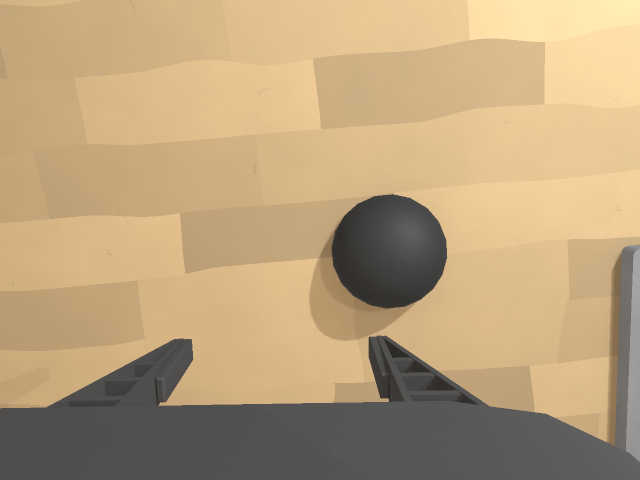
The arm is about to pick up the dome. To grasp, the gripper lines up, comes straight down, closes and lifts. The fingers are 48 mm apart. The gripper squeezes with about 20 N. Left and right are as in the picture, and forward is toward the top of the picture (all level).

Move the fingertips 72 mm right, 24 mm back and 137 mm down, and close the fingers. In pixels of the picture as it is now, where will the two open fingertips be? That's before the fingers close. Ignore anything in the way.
[378, 289] and [456, 288]

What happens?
A finger hits the dome on the way in.

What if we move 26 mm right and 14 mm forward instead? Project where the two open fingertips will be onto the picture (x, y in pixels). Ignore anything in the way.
[286, 299] and [465, 296]

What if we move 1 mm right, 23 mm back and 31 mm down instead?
[224, 371] and [359, 369]

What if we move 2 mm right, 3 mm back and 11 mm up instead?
[187, 379] and [380, 376]

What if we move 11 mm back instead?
[194, 387] and [366, 384]

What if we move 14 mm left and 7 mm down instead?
[153, 338] and [318, 335]

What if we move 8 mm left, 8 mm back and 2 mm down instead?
[168, 373] and [338, 371]

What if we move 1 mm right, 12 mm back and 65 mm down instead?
[240, 311] and [350, 309]

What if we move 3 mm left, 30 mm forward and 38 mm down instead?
[213, 223] and [348, 221]
